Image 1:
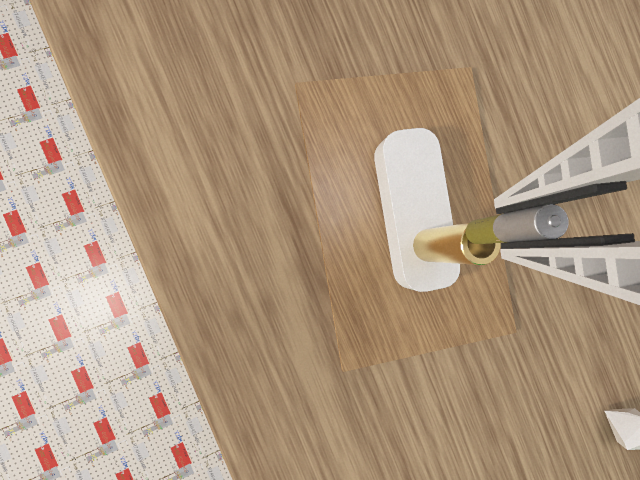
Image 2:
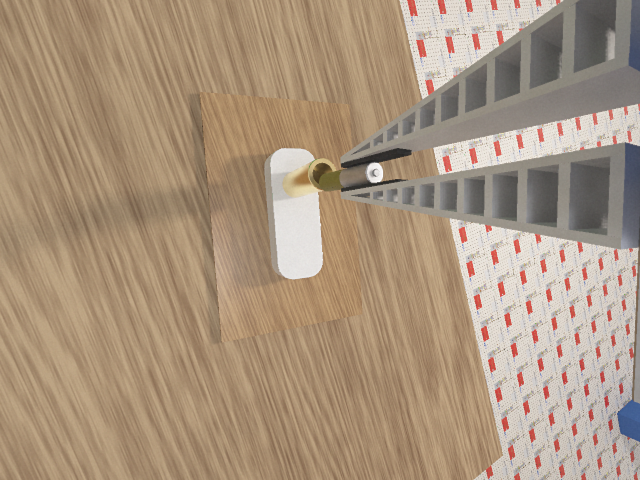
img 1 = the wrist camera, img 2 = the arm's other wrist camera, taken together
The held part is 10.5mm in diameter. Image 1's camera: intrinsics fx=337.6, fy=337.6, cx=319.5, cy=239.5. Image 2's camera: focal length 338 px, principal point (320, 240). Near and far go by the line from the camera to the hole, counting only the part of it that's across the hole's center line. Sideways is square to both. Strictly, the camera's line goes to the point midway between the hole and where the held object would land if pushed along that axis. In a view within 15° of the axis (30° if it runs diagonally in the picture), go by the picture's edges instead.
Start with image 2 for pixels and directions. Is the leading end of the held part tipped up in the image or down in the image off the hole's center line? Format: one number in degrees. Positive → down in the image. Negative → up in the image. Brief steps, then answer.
Leading end at (326, 182)
30 mm back along its center line: (357, 176)
If it were straight, that would be at (351, 174)
The difference has a component of 3.5 px down in the image
At about 2.01 px/mm, that's 3.5 / 2.01 = 1.7 mm
Its tail end leans asin(1.7 / 30) = 3° that way, so its leading end points up in the image
So: -3

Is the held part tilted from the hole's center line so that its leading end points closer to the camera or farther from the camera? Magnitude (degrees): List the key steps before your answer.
If it were straight, the held part would be seen about 26° from end-on
It's seen about 32° from end-on
Its tail end leans 32 - 26 = 6° farther from the camera, so its leading end points closer to the camera
So: Closer, 6 deg
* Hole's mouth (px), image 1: (481, 243)
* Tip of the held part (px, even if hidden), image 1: (477, 231)
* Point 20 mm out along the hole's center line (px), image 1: (515, 241)
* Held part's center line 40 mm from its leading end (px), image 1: (542, 222)
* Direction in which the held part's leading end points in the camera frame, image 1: [-0.04, 0.05, 1.00]
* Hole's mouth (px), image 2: (323, 174)
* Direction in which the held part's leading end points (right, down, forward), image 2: [-0.50, -0.04, 0.86]
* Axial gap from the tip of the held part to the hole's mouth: 0.7 mm
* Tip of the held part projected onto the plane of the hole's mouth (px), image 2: (326, 182)
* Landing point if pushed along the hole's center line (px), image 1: (476, 232)
